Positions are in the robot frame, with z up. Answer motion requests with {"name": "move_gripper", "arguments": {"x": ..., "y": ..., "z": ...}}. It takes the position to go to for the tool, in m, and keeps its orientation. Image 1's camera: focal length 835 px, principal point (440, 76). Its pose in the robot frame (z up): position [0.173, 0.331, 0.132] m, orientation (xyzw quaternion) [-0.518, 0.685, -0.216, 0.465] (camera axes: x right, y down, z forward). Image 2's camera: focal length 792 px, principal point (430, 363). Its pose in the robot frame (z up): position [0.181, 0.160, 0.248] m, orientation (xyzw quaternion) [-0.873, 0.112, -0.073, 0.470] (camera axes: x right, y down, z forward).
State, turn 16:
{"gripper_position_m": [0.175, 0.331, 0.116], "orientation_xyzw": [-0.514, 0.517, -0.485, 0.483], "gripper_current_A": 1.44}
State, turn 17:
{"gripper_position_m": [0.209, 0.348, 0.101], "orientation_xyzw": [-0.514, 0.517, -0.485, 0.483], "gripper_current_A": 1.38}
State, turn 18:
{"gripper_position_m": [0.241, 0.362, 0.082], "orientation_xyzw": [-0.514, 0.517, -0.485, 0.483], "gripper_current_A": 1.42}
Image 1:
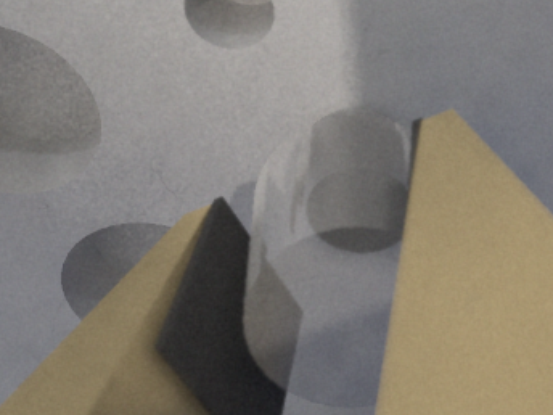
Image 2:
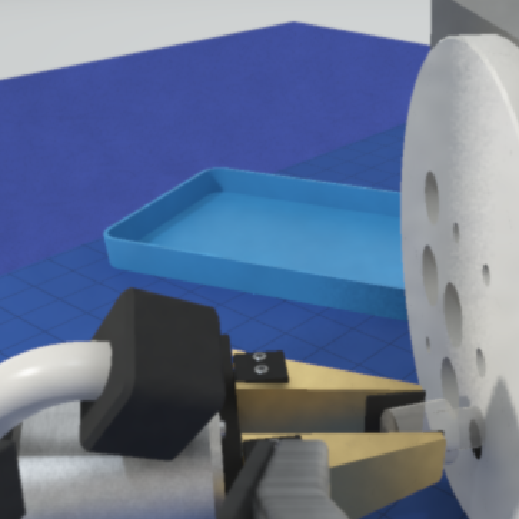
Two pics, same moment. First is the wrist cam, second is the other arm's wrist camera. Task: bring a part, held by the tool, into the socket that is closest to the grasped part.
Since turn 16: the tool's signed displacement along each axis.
[0.066, 0.031, -0.034]

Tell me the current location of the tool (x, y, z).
[0.241, 0.362, 0.082]
